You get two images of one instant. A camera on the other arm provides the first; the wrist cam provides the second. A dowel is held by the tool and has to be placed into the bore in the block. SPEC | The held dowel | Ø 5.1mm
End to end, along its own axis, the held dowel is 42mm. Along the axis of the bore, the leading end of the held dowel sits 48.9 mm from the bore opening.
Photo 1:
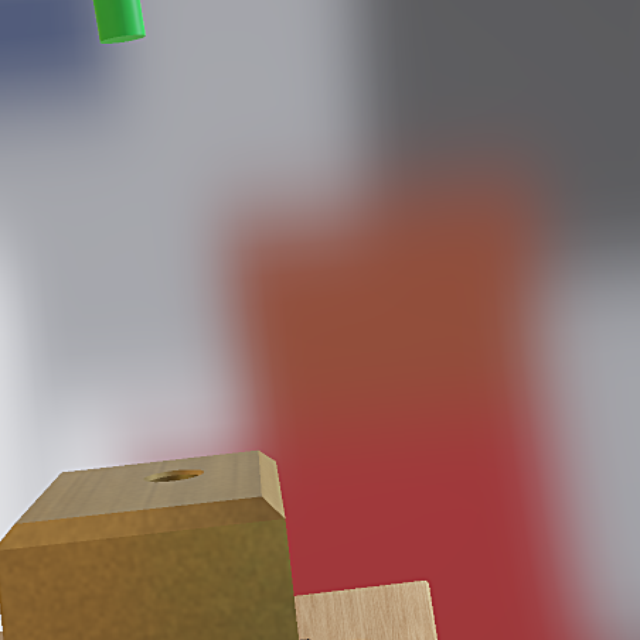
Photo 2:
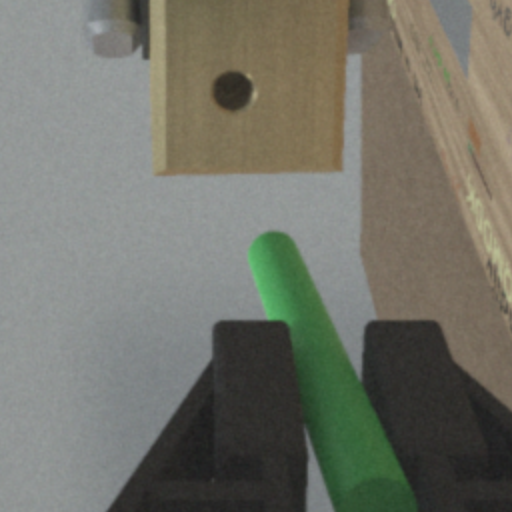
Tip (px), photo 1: (122, 39)
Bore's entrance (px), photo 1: (173, 475)
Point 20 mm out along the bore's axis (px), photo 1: (152, 299)
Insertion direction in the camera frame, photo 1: [0.11, 0.99, 0.06]
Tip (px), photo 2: (273, 254)
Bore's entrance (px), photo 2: (233, 92)
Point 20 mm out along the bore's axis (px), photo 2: (246, 144)
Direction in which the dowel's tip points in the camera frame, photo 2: [-0.08, -0.16, 0.98]
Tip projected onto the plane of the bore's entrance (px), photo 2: (232, 94)
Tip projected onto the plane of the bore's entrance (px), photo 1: (175, 475)
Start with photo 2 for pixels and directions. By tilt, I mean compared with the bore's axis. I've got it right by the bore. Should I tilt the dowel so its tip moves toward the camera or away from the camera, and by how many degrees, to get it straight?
Tip toward the camera, 4°
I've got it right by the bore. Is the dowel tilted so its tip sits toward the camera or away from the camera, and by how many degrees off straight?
Tip away from the camera, 4°
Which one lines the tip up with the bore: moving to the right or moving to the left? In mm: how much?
0 mm
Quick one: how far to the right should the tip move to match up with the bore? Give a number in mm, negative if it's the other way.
0
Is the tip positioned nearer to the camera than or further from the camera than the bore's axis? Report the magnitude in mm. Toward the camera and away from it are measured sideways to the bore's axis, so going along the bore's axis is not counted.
0 mm
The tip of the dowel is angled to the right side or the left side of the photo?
It is angled to the left side.
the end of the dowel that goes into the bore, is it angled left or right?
left
